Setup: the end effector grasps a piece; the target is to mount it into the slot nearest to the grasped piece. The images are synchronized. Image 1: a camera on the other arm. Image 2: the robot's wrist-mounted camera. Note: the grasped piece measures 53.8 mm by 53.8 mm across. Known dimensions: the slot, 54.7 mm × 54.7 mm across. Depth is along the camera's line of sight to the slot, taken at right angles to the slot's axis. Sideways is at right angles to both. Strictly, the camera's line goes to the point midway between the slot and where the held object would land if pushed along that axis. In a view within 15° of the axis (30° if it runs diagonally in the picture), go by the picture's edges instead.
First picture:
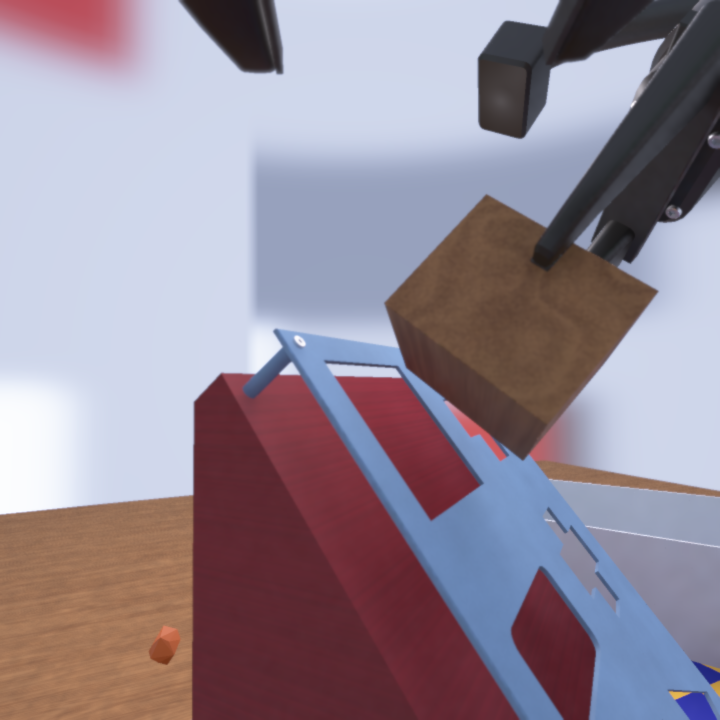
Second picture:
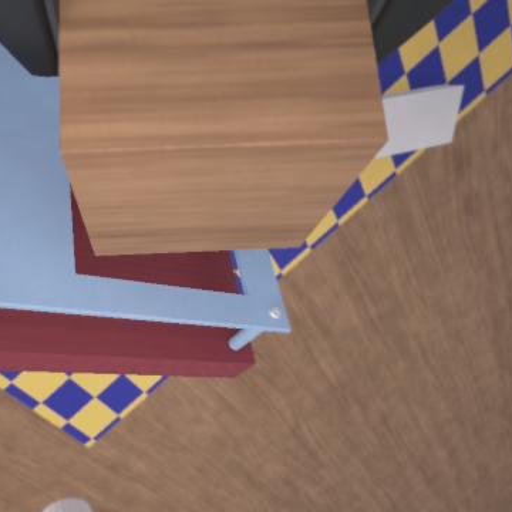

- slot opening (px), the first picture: (411, 427)
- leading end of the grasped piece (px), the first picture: (459, 389)
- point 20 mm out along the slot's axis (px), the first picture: (457, 390)
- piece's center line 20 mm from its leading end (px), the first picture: (500, 343)
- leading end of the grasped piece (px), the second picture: (191, 159)
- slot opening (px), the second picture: (157, 210)
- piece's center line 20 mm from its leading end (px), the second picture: (198, 108)
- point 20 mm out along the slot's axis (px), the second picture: (186, 162)
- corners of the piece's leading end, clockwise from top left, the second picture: (91, 76), (279, 69), (299, 247), (95, 256)
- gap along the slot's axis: 0.0211 m
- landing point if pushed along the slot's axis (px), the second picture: (160, 210)
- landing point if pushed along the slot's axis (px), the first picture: (410, 429)
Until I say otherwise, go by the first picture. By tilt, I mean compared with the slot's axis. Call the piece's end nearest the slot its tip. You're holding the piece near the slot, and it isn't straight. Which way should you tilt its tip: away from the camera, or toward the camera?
away
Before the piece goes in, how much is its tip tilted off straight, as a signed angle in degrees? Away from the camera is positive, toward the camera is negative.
-27°
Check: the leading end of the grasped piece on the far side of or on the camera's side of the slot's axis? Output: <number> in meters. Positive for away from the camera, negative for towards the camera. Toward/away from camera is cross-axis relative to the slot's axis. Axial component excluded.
-0.0012
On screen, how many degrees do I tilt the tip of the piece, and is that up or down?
10°, up
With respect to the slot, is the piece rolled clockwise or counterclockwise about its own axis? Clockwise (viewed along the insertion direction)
clockwise
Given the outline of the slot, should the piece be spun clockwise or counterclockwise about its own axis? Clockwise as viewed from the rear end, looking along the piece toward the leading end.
counterclockwise
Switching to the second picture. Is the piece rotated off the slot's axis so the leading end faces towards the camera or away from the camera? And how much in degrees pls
25 degrees away
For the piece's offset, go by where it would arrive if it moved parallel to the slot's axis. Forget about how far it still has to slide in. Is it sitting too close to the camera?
No
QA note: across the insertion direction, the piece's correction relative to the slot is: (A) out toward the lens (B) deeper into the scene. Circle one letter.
A
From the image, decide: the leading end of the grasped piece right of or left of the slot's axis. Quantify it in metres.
0.0007 m right
